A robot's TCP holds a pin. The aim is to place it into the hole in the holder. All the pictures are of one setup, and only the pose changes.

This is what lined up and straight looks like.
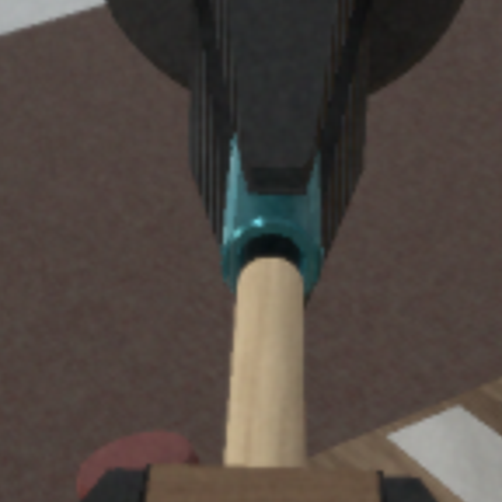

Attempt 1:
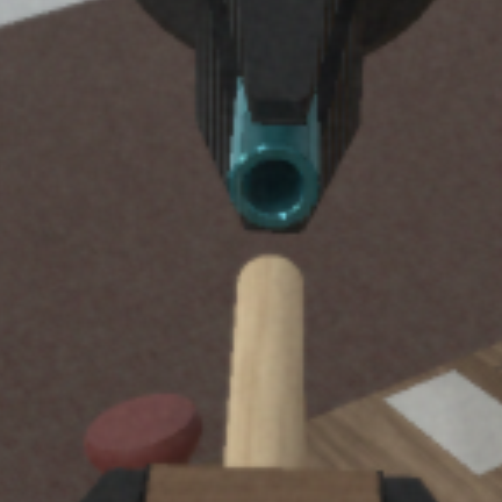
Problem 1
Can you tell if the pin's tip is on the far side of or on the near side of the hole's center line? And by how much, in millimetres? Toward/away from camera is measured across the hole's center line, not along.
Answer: 0.0 mm

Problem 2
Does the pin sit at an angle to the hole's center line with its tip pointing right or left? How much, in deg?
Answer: 0 degrees

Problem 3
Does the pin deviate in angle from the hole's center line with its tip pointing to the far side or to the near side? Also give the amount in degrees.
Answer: 0 degrees
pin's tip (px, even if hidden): [270, 280]
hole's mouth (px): [273, 188]
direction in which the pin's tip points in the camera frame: [0.00, -0.32, 0.95]

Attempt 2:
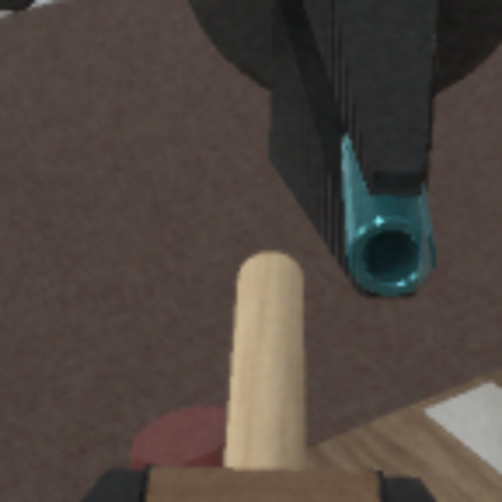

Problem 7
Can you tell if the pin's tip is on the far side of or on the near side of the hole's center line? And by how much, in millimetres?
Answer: 10.9 mm to the near side

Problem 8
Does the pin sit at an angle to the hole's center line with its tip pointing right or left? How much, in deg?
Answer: 0 degrees

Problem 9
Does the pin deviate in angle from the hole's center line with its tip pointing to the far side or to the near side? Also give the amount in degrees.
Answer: 0 degrees
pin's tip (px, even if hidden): [271, 277]
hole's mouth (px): [392, 258]
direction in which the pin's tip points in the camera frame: [0.00, -0.33, 0.95]

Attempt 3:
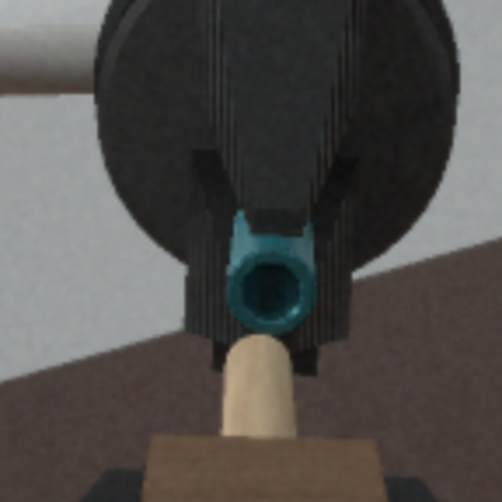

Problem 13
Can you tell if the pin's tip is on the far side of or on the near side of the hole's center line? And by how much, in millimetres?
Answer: 1.0 mm to the far side

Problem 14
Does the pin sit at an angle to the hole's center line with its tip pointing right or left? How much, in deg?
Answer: 1 degree left

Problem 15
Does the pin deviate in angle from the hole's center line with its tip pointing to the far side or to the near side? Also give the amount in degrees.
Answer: 1 degree to the far side
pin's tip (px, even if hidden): [258, 363]
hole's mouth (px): [271, 292]
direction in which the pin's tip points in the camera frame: [-0.03, -0.09, 1.00]

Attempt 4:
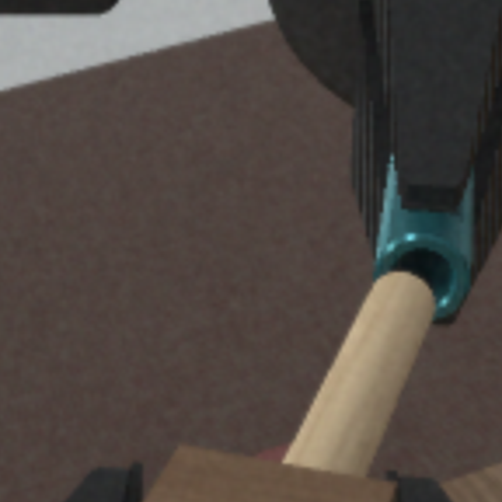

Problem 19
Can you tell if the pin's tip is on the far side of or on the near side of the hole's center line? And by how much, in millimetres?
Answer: 3.2 mm to the near side

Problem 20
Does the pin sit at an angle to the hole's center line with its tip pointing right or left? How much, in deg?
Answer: 9 degrees right

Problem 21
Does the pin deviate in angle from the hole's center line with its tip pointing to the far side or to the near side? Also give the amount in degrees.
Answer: 0 degrees
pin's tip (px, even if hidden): [404, 298]
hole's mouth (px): [422, 279]
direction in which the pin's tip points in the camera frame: [0.26, -0.28, 0.93]

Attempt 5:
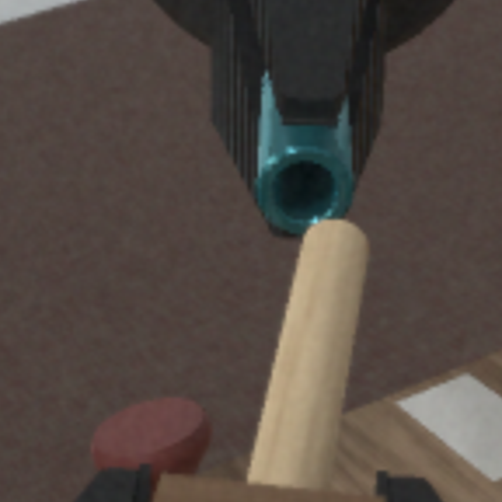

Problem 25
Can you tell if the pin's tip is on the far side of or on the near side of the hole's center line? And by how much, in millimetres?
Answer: 0.3 mm to the near side

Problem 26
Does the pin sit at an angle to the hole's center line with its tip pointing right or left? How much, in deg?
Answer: 8 degrees right

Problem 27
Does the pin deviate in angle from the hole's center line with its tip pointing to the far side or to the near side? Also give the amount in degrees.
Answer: 7 degrees to the near side
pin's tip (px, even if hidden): [336, 242]
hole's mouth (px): [305, 192]
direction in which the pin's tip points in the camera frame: [0.13, -0.42, 0.90]

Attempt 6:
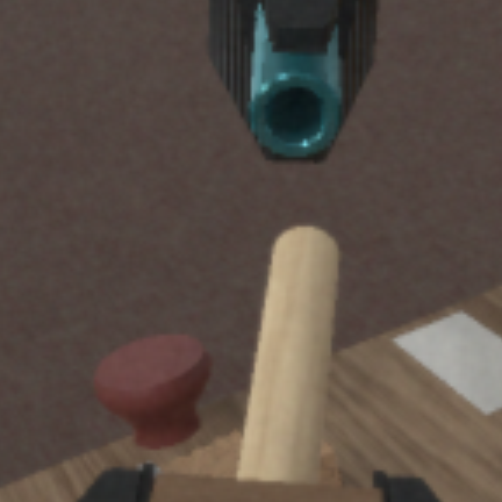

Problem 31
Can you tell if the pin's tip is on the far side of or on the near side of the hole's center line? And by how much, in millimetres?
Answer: 3.8 mm to the far side

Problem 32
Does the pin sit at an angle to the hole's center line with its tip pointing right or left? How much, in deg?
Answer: 4 degrees right

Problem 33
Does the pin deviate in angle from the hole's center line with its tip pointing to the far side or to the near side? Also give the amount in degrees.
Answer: 4 degrees to the near side
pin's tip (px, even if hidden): [306, 250]
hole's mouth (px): [295, 116]
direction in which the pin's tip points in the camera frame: [0.07, -0.40, 0.91]

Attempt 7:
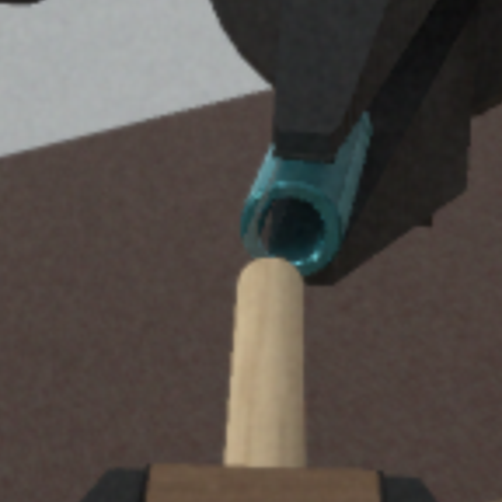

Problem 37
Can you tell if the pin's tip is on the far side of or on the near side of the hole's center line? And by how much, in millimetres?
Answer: 5.3 mm to the far side

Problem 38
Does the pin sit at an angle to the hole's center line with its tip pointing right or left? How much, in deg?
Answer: 8 degrees left

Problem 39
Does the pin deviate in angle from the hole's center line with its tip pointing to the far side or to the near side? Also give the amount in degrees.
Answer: 0 degrees
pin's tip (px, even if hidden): [270, 282]
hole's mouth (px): [290, 231]
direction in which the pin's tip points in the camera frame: [0.00, -0.31, 0.95]
